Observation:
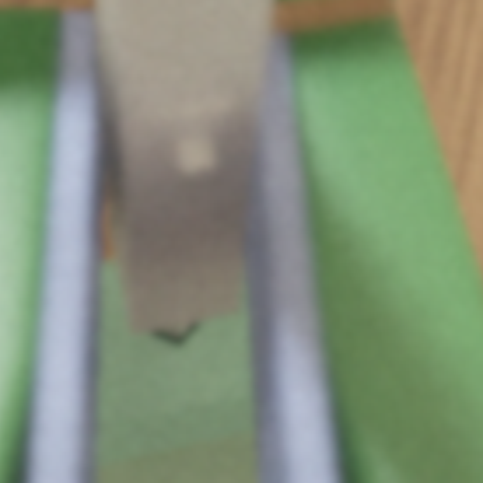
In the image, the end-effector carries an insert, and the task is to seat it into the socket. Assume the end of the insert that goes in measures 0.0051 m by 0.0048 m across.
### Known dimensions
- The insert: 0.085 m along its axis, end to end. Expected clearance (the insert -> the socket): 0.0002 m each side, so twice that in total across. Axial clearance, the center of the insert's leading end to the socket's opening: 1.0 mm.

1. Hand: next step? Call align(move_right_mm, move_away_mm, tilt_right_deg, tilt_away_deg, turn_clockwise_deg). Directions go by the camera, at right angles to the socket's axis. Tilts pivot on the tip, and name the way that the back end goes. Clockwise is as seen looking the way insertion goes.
align(0.0, 0.1, 0, 0, 0)
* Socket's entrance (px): (170, 310)
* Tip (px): (171, 304)
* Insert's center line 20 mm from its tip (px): (173, 147)
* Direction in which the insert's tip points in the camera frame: [-0.02, 0.70, 0.71]
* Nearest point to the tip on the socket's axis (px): (171, 303)
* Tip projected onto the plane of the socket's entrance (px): (171, 311)
